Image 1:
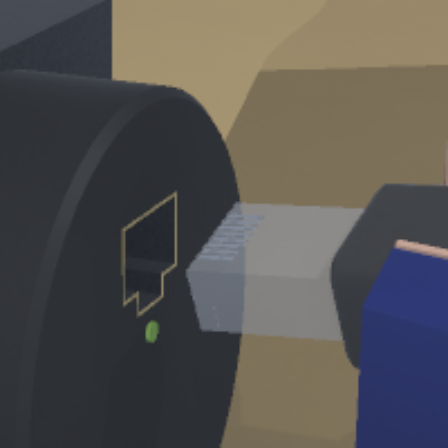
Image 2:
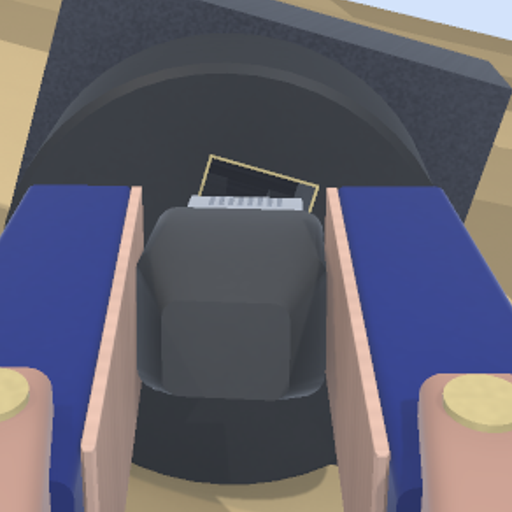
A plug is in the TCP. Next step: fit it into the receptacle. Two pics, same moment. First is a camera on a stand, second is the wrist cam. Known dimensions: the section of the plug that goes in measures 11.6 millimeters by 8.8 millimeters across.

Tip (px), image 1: (216, 265)
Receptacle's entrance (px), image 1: (150, 247)
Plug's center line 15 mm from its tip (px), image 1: (366, 274)
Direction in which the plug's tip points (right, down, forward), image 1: [-0.86, -0.04, 0.51]
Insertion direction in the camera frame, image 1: [-0.89, -0.12, 0.43]
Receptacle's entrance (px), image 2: (255, 200)
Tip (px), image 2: (246, 227)
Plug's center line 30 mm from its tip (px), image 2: (229, 327)
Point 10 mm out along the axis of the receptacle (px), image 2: (254, 235)
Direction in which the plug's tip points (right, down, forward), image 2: [0.11, -0.12, 0.99]
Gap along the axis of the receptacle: 7.1 mm
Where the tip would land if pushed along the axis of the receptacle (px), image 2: (247, 202)
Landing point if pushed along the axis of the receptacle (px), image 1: (146, 255)

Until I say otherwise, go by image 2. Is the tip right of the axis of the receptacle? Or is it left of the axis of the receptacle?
Left

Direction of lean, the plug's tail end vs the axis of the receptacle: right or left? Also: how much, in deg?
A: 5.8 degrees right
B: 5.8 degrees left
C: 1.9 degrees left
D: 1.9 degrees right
C

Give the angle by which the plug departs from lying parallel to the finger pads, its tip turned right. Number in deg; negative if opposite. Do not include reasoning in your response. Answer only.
3.2

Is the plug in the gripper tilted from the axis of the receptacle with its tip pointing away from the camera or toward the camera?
Away

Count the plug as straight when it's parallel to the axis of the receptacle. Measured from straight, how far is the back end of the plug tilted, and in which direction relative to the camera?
6.8°, toward the camera

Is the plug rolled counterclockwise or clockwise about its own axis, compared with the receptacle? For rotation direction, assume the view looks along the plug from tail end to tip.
Counterclockwise

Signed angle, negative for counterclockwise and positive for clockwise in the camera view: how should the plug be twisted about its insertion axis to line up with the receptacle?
16.0°
